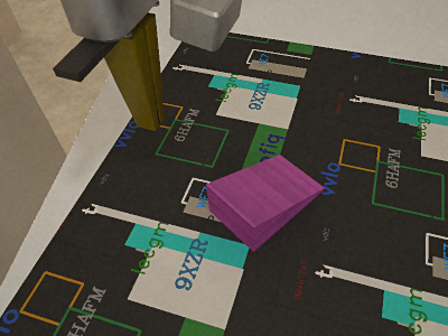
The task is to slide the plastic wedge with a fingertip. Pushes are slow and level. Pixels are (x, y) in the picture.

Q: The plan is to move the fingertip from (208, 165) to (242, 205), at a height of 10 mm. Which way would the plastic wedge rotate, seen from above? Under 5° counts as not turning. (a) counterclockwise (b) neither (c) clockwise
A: a
